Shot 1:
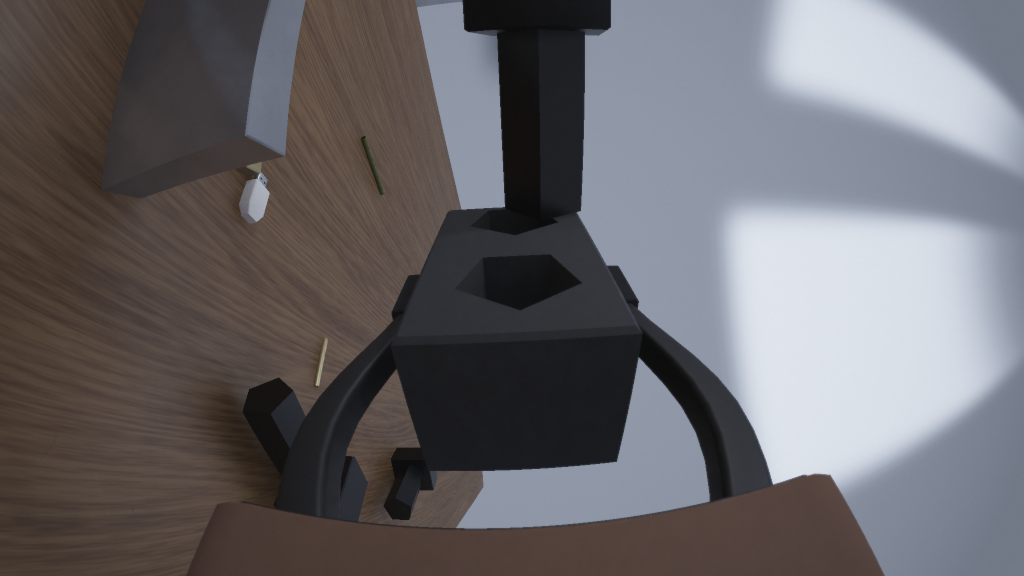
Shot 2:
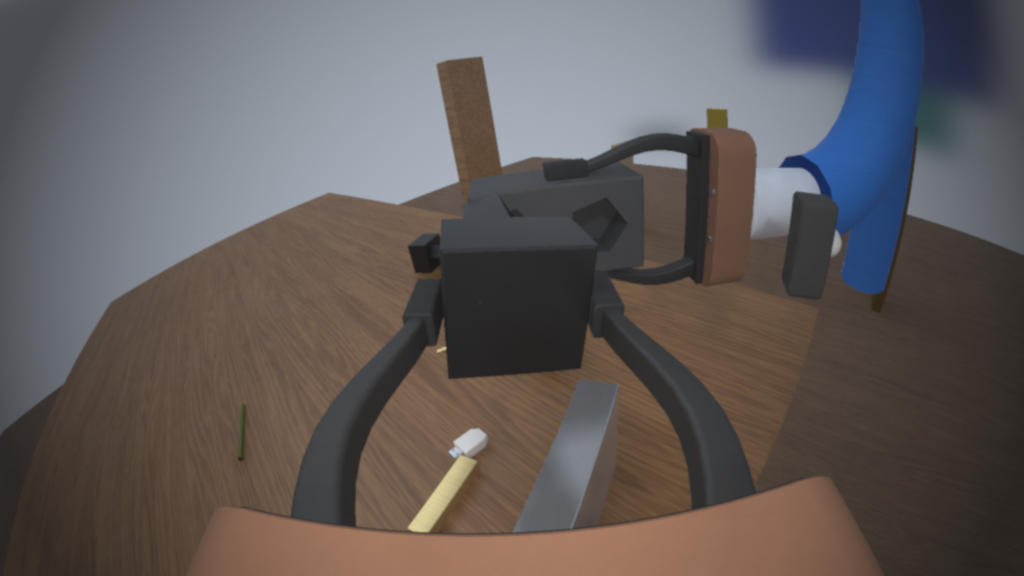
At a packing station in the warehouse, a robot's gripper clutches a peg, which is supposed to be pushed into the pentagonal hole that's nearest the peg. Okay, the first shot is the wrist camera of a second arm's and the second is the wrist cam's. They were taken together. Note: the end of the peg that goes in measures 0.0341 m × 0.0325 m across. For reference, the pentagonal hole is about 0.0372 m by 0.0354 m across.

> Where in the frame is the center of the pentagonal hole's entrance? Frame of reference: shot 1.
(513, 219)

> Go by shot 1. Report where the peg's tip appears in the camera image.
(543, 204)

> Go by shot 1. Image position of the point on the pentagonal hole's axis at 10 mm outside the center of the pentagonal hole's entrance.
(513, 197)

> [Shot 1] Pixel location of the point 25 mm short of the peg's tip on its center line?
(543, 152)

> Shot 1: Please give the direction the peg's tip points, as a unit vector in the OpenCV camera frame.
[0.03, 0.82, 0.57]

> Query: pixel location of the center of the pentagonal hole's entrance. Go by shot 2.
(510, 238)

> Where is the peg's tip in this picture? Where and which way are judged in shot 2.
(487, 221)

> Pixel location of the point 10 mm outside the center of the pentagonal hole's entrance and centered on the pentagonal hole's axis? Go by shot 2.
(510, 244)

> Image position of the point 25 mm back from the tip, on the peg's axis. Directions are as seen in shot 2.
(491, 234)

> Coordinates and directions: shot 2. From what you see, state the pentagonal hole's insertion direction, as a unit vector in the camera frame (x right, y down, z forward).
[-0.06, -0.47, 0.88]

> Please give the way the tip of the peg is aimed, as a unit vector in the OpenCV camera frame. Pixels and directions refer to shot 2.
[-0.16, -0.45, 0.88]

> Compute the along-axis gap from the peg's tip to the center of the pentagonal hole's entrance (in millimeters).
2.7

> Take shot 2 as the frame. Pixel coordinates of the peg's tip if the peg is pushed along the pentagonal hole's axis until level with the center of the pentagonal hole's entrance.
(487, 219)

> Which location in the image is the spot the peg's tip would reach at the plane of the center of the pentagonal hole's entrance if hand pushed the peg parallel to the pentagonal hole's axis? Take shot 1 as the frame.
(543, 210)

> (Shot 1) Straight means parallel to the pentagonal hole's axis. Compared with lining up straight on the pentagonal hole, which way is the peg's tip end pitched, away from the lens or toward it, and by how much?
Away from the lens, 6°

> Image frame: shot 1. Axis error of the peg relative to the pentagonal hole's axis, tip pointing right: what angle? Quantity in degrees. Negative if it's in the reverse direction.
-1

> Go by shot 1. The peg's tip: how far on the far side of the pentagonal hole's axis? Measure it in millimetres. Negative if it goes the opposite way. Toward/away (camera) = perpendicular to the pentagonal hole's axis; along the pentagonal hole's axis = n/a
12.5

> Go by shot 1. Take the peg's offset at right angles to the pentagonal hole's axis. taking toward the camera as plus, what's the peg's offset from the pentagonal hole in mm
-12.5 mm

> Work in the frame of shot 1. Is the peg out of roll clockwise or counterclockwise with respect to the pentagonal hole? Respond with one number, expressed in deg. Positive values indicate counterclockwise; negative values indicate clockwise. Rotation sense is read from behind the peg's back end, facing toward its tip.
-9

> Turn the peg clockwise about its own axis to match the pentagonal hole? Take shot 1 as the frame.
No

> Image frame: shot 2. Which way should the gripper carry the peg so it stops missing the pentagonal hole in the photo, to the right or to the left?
It should carry it to the right.
